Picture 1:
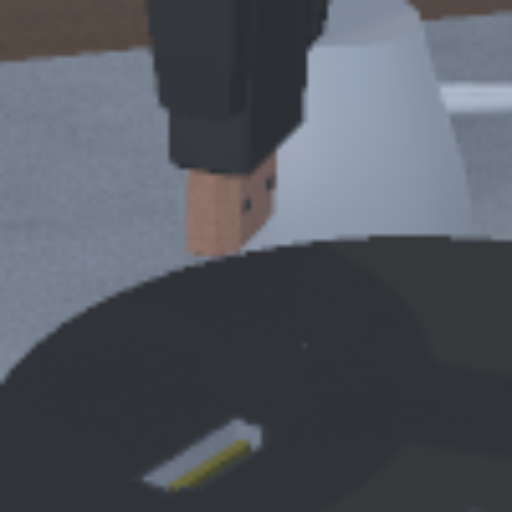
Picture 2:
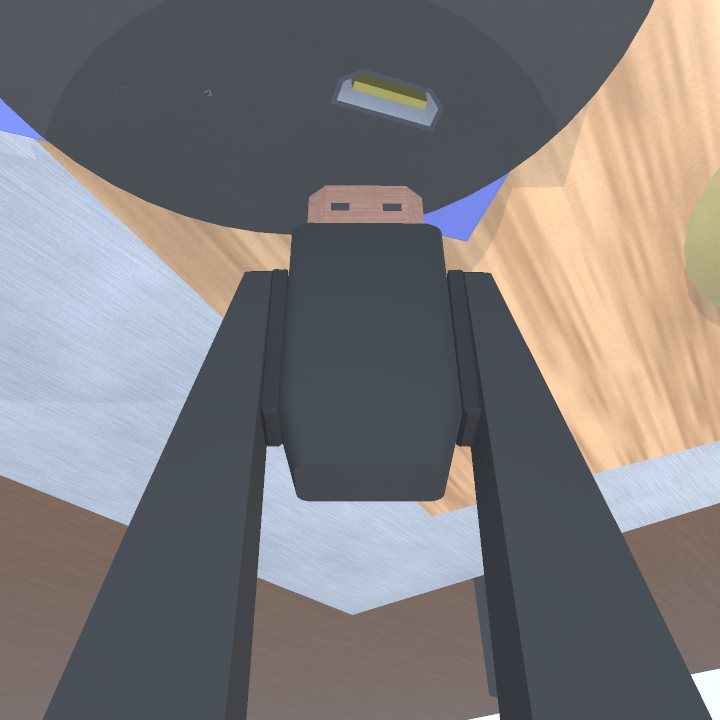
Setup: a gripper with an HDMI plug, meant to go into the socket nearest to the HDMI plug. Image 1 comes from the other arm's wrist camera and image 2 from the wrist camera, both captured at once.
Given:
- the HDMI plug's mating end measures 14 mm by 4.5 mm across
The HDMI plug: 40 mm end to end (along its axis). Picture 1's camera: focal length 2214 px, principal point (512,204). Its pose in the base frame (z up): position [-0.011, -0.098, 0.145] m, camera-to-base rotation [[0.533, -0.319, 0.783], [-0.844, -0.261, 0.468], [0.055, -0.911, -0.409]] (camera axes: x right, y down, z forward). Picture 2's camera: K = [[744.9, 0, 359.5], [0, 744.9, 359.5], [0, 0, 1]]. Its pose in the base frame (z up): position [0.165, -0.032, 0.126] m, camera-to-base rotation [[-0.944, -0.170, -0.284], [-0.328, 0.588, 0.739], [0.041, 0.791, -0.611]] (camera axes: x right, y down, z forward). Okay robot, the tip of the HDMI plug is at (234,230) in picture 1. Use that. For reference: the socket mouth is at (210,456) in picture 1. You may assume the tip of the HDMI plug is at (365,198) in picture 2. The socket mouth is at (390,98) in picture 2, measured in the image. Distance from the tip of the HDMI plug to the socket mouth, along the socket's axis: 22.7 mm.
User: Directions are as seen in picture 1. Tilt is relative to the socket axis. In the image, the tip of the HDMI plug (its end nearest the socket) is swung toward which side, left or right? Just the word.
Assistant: left

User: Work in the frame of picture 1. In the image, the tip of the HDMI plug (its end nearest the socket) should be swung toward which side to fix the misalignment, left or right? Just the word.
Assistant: right

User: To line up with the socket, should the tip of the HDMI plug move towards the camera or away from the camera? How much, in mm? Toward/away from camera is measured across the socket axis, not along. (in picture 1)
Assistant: 4 mm towards

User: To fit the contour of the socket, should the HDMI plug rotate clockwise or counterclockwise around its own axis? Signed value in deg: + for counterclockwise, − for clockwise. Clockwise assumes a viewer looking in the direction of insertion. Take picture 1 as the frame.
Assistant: -18.3
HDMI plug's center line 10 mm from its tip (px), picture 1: (238,134)
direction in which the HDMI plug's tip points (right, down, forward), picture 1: [-0.08, 0.92, 0.38]
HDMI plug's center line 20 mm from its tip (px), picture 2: (367,318)
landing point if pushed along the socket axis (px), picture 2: (358,94)
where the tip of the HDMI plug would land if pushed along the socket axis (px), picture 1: (234,435)
